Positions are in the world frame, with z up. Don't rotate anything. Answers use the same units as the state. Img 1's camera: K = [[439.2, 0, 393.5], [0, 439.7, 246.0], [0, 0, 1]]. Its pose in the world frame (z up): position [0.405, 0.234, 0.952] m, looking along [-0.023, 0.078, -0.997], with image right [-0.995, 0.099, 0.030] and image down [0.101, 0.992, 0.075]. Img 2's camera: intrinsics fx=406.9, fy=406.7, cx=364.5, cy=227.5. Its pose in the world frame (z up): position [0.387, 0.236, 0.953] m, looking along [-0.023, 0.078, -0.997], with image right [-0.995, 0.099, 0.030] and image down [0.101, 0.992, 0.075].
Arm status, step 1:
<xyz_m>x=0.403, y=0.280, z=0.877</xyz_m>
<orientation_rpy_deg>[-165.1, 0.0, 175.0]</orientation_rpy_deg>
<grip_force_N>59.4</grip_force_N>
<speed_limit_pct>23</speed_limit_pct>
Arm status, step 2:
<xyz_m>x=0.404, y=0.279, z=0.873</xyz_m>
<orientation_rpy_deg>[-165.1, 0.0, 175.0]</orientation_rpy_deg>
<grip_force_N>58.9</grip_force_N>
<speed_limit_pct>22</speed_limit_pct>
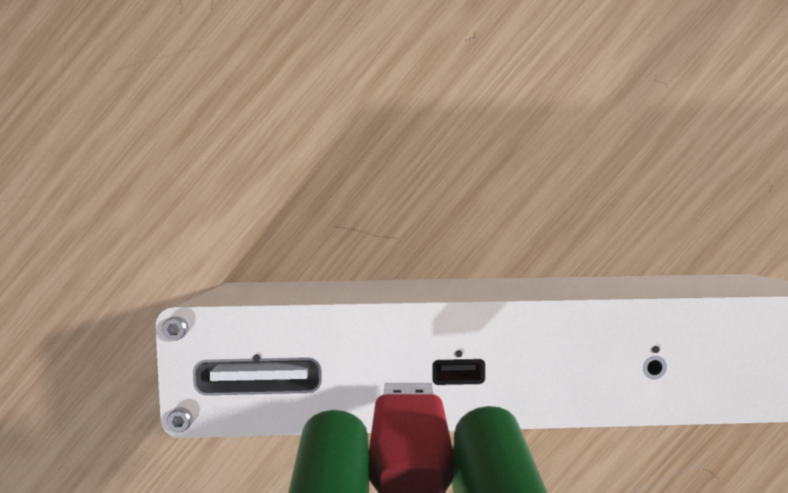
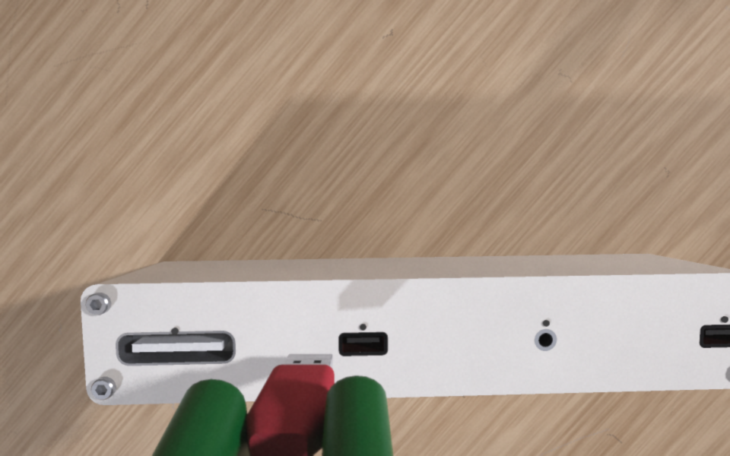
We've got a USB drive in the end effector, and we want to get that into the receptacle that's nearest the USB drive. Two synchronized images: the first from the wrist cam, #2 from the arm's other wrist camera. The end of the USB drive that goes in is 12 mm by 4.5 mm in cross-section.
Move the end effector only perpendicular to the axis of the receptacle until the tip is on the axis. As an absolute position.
x=0.389, y=0.279, z=0.873

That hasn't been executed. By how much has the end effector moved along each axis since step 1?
x=0.001, y=-0.001, z=-0.004

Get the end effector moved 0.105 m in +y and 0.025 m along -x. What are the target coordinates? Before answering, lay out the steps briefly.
Now at x=0.404, y=0.279, z=0.873
Move by x=-0.025, y=0.105, z=0.000
x: 0.404 - 0.025 = 0.379
y: 0.279 + 0.105 = 0.384
z: 0.873 + 0.000 = 0.873
Final answer: x=0.379, y=0.384, z=0.873
